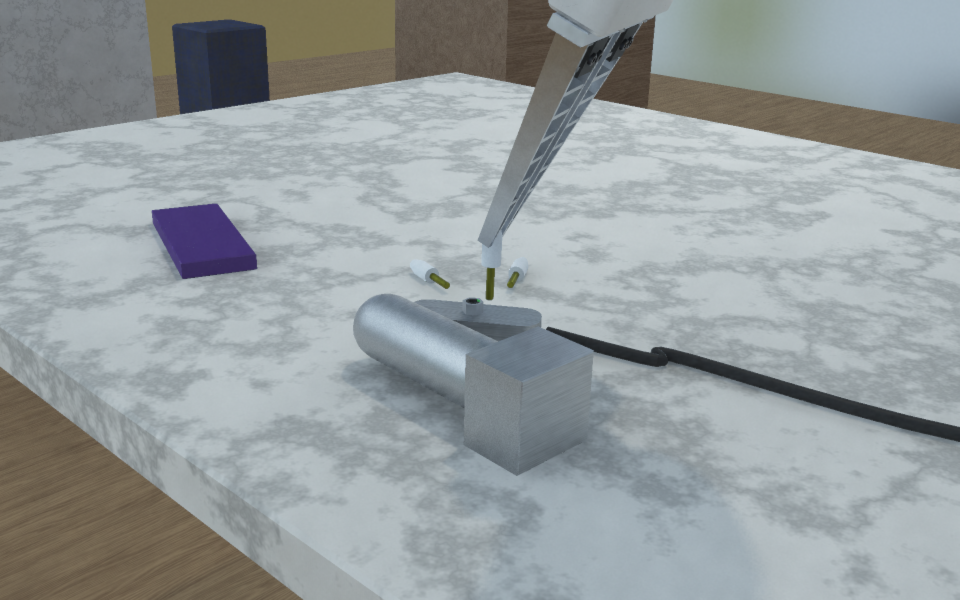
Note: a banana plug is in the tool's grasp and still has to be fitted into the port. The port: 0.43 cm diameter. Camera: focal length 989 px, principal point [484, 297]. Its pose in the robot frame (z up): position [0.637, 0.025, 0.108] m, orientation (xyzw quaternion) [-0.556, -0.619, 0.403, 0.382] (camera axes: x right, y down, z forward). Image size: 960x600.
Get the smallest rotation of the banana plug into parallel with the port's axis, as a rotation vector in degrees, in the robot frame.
[1, 1, 0]
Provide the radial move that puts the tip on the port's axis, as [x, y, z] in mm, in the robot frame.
[-2.1, -8.1, 0.0]
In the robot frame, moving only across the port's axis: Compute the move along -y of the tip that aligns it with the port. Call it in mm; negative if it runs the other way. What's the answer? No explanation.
8.1
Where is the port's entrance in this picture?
[473, 301]
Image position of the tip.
[489, 299]
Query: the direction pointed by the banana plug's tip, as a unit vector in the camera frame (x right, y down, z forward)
[-0.04, 0.93, 0.37]
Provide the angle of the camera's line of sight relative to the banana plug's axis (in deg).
68.2
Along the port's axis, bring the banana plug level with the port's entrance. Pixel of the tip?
[489, 303]
